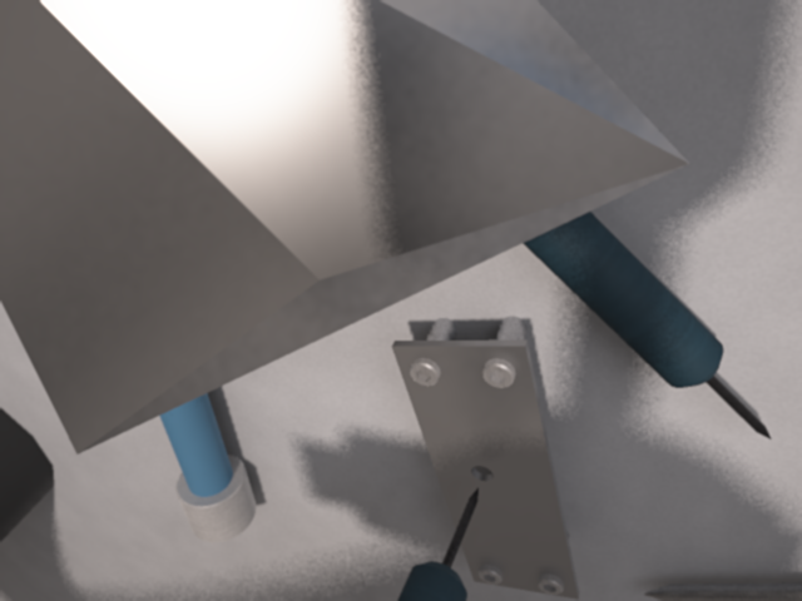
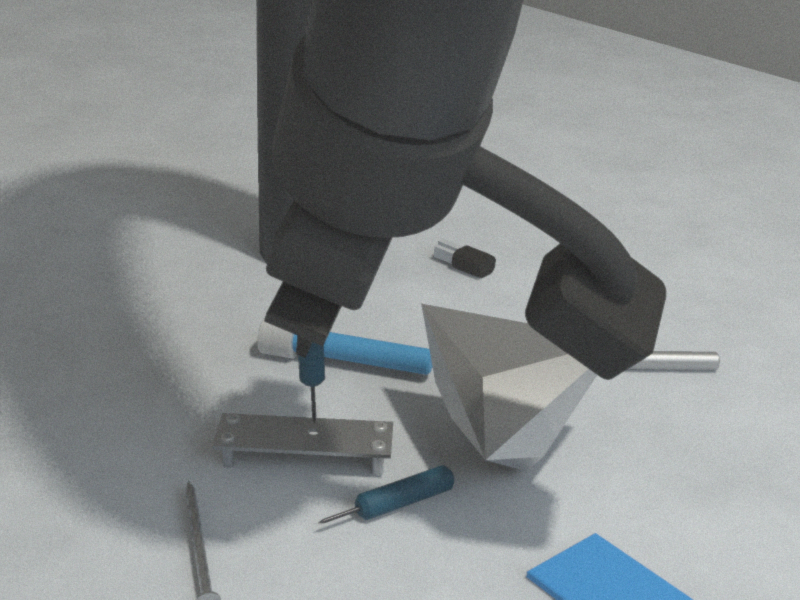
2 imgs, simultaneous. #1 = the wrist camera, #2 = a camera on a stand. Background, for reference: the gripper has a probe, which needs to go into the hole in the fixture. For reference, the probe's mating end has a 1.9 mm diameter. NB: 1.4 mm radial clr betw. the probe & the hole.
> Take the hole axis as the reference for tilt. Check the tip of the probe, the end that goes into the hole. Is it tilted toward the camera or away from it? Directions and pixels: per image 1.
Toward the camera
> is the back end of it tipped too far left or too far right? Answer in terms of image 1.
left
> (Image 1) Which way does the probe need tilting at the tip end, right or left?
Left
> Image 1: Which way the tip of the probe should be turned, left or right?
It should be turned to the left.
